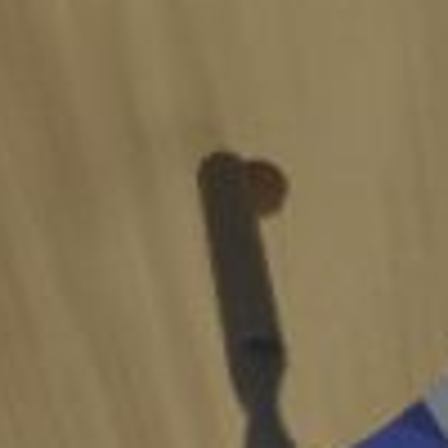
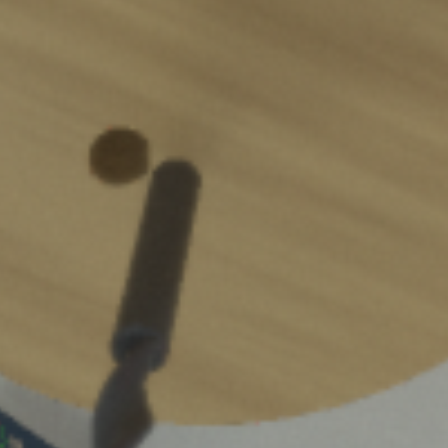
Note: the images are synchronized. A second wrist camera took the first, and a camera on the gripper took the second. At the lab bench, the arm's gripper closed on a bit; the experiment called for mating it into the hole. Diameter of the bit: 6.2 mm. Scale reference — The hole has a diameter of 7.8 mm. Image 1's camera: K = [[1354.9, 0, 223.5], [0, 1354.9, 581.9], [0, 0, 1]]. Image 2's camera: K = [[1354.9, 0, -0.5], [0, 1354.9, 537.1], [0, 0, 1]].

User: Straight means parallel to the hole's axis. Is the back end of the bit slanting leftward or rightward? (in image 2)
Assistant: It slants leftward.

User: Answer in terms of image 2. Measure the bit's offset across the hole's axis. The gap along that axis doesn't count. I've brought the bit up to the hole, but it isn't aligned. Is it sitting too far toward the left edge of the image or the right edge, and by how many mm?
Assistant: The right edge, 6.7 mm

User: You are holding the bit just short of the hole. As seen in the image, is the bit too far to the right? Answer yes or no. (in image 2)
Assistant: Yes

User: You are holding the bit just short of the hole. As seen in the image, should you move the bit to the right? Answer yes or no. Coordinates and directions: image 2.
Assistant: No
